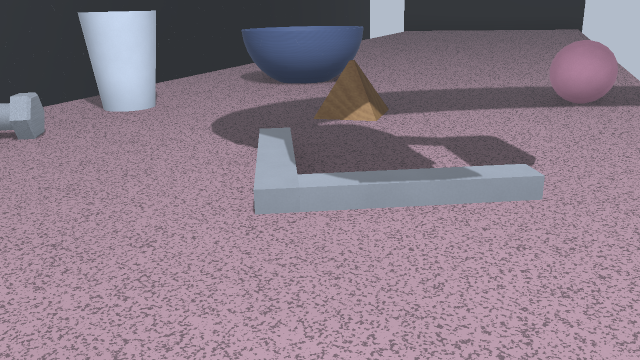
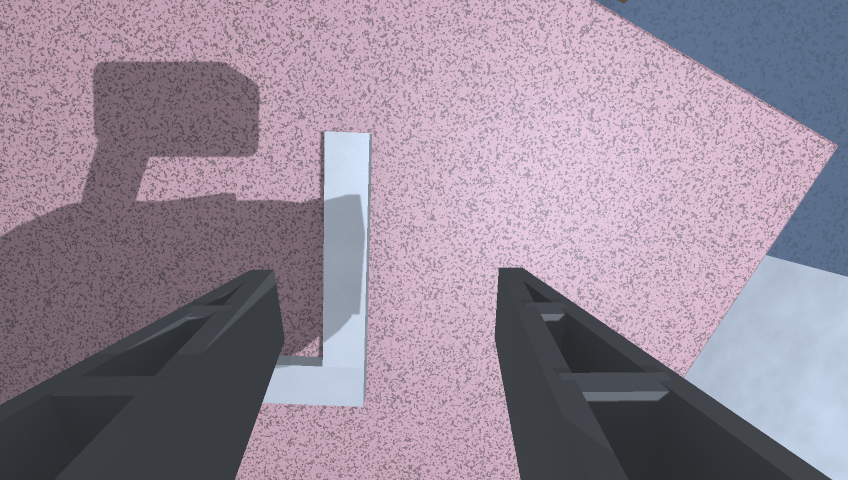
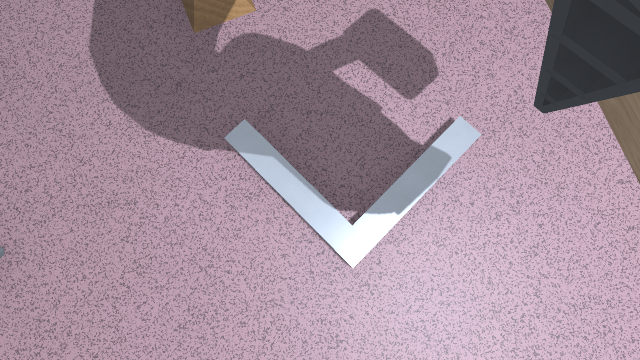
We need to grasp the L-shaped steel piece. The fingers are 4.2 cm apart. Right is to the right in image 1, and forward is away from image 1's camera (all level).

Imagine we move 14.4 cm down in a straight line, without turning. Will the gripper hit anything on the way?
Yes.
